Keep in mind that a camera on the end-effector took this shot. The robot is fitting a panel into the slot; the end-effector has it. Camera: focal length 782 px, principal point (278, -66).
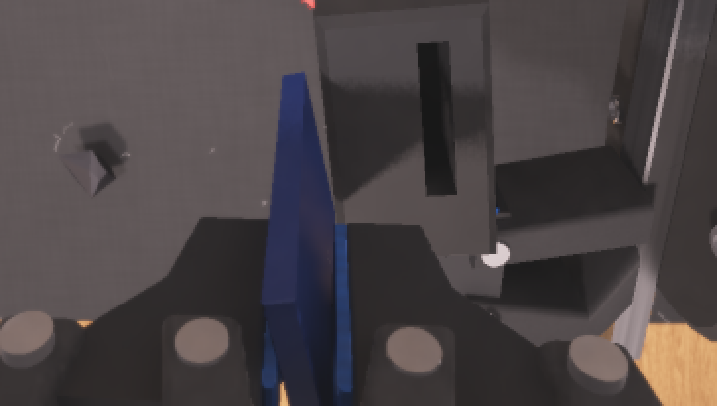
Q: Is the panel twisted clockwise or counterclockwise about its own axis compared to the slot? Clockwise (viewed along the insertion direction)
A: counterclockwise

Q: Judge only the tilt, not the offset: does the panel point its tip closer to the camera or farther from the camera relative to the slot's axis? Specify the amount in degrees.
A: 0°

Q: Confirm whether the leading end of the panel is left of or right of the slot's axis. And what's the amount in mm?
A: left, 17 mm

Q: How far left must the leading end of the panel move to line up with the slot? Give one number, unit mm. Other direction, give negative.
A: -17

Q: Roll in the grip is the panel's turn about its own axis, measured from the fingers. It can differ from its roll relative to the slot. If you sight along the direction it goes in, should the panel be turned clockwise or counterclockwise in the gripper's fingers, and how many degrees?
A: Clockwise, 11 degrees

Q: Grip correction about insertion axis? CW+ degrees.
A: +11°

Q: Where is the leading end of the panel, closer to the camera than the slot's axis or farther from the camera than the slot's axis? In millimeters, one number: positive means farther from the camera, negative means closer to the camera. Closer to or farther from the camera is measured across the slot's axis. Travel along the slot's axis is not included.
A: 2

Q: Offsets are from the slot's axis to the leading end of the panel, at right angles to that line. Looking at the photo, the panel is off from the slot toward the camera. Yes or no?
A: No
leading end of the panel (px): (309, 145)
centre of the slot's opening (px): (437, 121)
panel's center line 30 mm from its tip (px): (305, 322)
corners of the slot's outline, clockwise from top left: (416, 43), (449, 41), (457, 194), (426, 196)
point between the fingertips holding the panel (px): (309, 265)
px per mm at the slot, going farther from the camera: 6.5
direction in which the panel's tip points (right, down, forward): [0.05, -0.33, 0.94]
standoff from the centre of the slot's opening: 1 mm
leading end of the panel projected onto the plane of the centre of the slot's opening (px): (309, 141)
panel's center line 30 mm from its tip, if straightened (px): (301, 321)
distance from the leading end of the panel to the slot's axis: 17 mm
